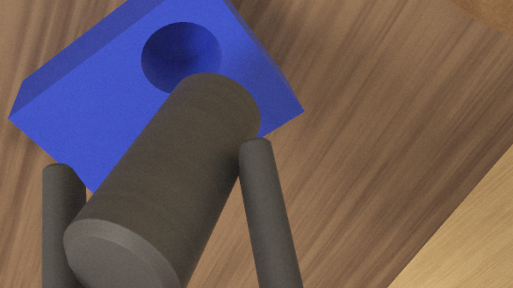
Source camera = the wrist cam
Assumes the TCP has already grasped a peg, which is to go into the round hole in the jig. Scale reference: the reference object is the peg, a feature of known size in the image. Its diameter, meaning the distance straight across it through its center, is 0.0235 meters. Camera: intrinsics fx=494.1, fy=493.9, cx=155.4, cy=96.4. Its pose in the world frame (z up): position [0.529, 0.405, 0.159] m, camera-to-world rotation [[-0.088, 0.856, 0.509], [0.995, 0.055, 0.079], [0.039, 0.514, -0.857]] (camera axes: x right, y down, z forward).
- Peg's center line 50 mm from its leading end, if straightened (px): (260, 269)
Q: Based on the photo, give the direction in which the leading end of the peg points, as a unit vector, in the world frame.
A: [-0.11, 0.45, -0.89]
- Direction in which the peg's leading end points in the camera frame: [0.42, -0.52, 0.74]
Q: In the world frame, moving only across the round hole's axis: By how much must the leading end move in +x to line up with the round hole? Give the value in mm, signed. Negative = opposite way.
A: 1
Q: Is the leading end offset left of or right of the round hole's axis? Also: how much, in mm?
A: Right, 7 mm
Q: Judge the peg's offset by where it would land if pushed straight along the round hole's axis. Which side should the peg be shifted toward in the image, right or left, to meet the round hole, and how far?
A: Left, 7 mm
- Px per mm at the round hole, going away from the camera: 2.9
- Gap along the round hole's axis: 29 mm
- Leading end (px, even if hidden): (217, 109)
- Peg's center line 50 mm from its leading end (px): (124, 260)
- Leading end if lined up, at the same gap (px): (191, 110)
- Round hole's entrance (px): (181, 59)
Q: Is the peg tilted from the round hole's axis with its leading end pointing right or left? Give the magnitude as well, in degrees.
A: Right, 27 deg
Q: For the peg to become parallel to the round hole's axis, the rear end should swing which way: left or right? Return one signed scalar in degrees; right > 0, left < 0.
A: 27
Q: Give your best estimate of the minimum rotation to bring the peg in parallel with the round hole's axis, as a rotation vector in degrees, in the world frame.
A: [-27, -7, 0]
